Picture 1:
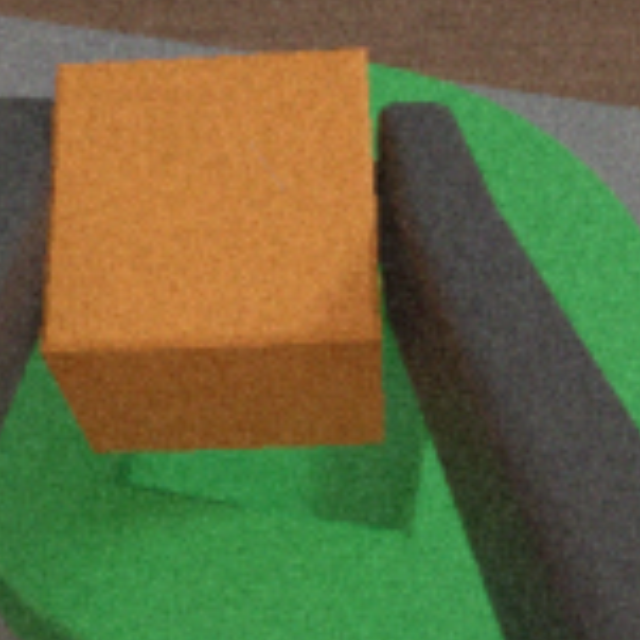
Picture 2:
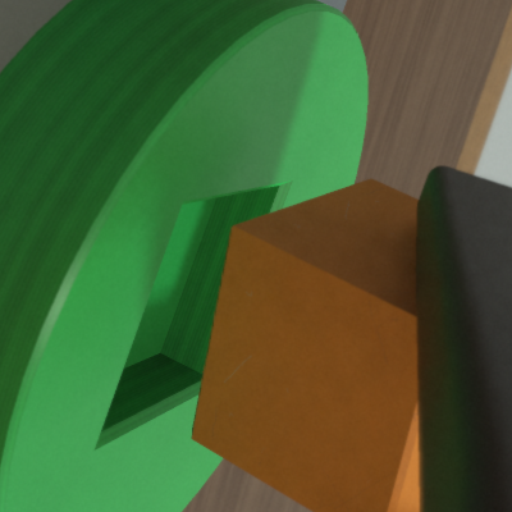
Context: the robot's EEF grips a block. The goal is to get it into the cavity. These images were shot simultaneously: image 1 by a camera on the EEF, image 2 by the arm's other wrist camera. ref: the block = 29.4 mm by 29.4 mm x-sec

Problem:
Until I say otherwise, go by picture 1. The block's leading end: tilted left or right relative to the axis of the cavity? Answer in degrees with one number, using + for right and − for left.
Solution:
4.5
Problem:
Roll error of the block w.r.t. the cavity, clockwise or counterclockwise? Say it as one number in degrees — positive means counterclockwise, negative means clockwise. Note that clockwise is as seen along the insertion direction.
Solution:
11.7
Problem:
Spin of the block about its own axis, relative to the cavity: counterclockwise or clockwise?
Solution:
Counterclockwise
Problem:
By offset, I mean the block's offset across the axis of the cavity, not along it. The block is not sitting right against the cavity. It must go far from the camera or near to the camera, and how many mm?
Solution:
Near to the camera, by 1.4 mm.
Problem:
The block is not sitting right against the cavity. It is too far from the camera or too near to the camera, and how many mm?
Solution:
Too far from the camera, by 1.4 mm.
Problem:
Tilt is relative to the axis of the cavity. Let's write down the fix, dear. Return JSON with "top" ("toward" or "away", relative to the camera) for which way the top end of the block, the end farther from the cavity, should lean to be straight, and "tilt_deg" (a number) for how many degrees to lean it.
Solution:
{"top": "away", "tilt_deg": 10.5}
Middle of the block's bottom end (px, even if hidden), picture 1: (237, 319)
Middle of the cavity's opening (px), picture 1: (283, 379)
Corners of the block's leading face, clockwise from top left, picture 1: (110, 207), (364, 195), (376, 438), (102, 448)
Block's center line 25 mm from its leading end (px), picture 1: (213, 213)
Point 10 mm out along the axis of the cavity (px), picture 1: (285, 330)
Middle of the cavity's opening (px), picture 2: (201, 304)
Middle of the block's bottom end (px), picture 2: (281, 300)
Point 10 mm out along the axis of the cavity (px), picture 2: (266, 337)
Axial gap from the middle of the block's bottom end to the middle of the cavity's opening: 9.9 mm
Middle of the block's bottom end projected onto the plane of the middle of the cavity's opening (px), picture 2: (215, 268)
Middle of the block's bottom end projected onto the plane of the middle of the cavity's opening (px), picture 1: (238, 368)
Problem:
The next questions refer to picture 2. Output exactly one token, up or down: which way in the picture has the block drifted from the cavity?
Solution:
up
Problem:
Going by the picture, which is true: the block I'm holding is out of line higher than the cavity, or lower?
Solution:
higher
